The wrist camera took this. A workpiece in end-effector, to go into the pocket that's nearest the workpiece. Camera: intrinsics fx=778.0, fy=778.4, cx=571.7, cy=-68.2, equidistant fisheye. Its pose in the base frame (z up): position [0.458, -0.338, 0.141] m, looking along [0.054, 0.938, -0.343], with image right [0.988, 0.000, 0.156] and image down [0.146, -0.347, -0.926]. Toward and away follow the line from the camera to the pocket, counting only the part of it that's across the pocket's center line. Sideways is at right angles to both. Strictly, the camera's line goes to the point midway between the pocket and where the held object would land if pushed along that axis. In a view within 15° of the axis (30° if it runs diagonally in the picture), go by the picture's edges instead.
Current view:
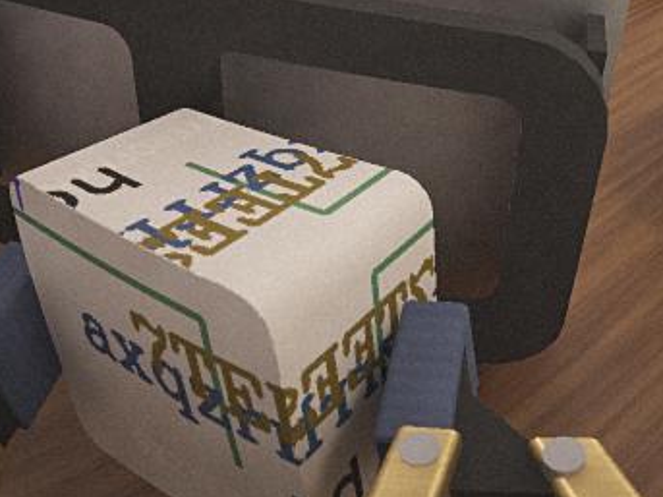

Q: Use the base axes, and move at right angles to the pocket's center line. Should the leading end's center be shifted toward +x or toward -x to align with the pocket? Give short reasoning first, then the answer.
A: Move to the right ≈ 4.4 mm, along [0.96, 0.00, -0.27]
Move further from the camera ≈ -6.3 mm, along [-0.27, 0.00, -0.96]
x: 4.4 × 0.96 + -6.3 × -0.27 = 5.9 mm
Final answer: +x
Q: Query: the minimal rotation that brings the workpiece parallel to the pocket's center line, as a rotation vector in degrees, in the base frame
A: [9, 0, 22]
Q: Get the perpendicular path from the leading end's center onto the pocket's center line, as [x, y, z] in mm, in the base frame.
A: [5.9, 0.0, 4.9]
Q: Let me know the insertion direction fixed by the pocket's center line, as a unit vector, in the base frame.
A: [0.00, 1.00, 0.00]
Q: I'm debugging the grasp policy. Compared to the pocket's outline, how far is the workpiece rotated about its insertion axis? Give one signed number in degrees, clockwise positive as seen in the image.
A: -9°
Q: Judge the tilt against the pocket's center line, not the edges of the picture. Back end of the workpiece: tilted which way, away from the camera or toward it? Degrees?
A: Toward the camera, 3°
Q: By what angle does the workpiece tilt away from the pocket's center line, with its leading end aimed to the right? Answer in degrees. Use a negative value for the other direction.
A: 23
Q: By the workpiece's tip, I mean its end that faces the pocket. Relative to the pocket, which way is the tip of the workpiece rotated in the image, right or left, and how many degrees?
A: Right, 23 degrees
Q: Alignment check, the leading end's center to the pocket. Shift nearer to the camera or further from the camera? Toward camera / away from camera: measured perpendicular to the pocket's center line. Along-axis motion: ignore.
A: Nearer
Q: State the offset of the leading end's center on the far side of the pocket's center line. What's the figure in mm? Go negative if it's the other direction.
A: 6.3
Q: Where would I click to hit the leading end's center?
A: (299, 282)
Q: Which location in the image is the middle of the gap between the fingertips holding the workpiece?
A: (223, 321)
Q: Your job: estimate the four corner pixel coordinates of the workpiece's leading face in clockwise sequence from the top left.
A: (169, 101), (432, 179), (446, 448), (212, 346)
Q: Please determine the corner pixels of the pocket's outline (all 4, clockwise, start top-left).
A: (206, 46), (526, 101), (492, 322), (231, 272)
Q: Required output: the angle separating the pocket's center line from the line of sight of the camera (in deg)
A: 43°
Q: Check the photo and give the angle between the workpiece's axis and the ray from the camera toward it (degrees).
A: 52°
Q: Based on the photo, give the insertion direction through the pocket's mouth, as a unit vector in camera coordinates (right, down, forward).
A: [0.00, -0.35, 0.94]
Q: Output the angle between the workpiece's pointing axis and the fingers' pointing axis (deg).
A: 24°
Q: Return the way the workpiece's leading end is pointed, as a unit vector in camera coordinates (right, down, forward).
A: [0.35, -0.13, 0.93]
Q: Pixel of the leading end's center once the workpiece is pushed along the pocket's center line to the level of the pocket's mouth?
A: (324, 216)
